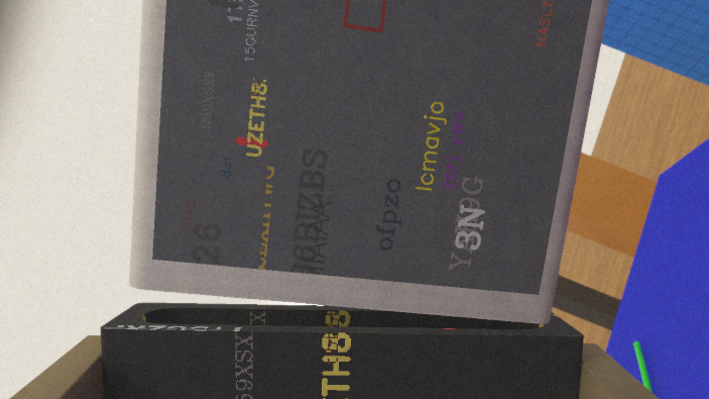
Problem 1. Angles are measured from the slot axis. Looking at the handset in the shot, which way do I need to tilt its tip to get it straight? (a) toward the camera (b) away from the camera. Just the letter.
a
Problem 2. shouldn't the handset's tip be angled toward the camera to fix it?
yes
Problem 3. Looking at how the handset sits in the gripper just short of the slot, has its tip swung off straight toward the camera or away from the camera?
Its tip has swung 2° away from the camera.
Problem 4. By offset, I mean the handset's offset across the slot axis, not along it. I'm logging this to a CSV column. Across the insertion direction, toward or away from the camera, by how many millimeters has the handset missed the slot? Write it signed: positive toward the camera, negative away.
15.1
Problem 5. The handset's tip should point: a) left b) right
b
